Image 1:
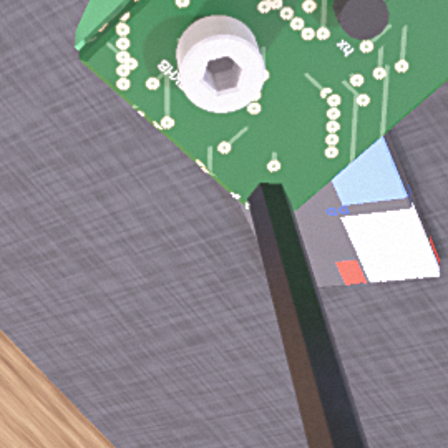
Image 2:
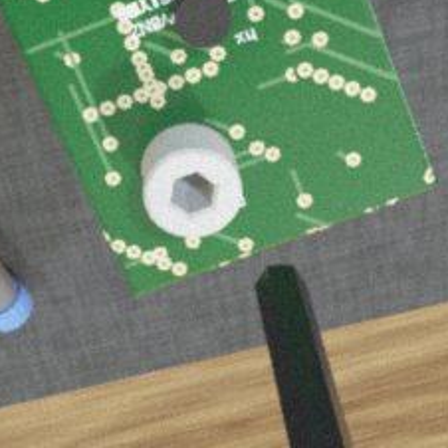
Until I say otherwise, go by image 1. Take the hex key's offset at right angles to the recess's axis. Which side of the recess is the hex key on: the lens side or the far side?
the far side
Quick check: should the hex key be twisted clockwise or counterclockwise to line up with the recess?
counterclockwise
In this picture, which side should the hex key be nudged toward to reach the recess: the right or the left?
It should be nudged toward the left.
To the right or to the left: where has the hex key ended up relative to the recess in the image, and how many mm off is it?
To the right, 1.3 mm
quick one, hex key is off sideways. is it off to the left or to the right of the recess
to the right
